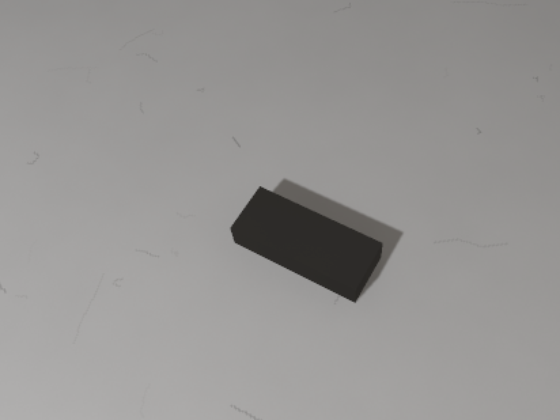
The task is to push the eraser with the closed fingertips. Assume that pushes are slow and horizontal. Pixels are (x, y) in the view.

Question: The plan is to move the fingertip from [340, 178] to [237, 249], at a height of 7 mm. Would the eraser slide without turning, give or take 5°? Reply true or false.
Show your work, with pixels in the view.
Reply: In the view, it goes mostly left.
The center of mass is at [306, 242].
The push's line passes above the center of mass.
Pushing left, above the center of mass, turns it counterclockwise.
Answer: false
